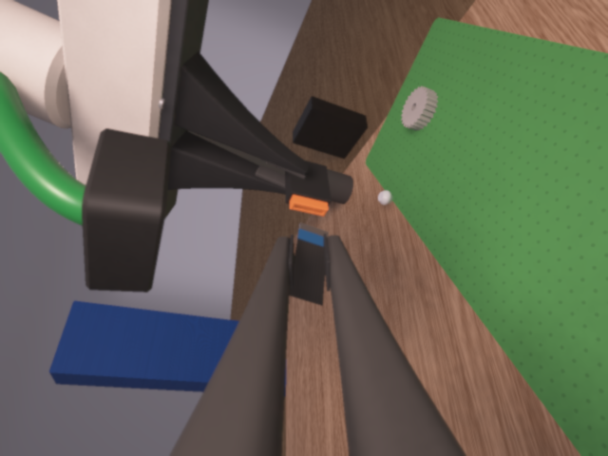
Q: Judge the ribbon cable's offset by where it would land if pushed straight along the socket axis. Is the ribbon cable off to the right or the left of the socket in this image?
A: The right

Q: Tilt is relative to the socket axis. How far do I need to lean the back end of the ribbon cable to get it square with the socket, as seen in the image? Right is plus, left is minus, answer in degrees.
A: 8°

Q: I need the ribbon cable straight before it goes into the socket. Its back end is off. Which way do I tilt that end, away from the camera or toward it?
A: Away from the camera.

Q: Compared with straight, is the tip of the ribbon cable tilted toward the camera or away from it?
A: The tip is tilted 6° away from the camera.

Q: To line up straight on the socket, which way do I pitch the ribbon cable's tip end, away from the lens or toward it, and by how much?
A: Toward the lens, 6°

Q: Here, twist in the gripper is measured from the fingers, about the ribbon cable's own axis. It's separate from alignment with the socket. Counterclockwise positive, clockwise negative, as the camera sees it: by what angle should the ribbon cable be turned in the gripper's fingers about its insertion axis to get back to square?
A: 22°

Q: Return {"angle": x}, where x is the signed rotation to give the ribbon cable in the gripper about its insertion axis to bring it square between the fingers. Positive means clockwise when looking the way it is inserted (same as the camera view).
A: {"angle": -22}
